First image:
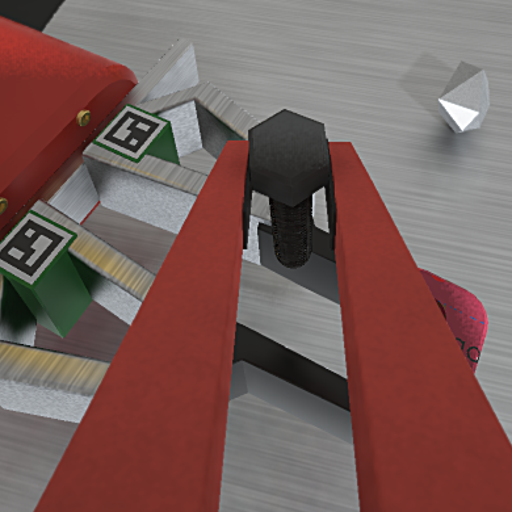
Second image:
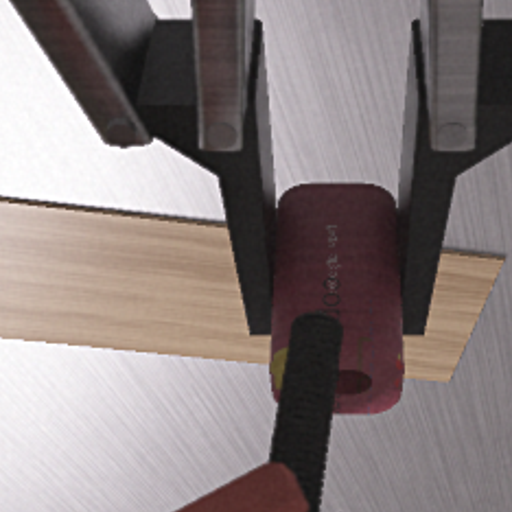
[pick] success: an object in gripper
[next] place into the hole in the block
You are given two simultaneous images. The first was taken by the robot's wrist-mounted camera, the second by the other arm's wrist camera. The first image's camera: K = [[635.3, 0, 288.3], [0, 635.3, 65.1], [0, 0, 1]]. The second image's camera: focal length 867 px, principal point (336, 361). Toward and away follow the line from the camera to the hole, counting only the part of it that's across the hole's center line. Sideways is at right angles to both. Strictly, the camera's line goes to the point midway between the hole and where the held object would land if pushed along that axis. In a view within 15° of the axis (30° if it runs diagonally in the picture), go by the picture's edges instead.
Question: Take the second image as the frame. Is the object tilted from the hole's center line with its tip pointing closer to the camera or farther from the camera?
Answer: Farther
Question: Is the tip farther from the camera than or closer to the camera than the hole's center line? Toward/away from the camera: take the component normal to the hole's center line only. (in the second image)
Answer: Closer
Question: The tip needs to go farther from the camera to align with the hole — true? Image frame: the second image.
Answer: Yes
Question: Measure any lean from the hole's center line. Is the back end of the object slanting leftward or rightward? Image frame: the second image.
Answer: It slants leftward.
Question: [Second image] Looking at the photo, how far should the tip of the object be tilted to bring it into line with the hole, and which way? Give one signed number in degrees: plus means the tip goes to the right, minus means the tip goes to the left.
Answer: -6.3°
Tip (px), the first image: (293, 250)
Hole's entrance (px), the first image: (425, 314)
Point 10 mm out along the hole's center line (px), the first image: (435, 295)
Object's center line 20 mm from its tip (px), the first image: (291, 210)
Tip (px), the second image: (317, 326)
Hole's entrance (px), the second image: (347, 382)
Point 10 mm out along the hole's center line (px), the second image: (348, 431)
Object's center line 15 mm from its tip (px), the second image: (304, 413)
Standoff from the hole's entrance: 9 mm
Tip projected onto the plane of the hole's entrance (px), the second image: (318, 280)
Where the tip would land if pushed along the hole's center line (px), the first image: (290, 268)
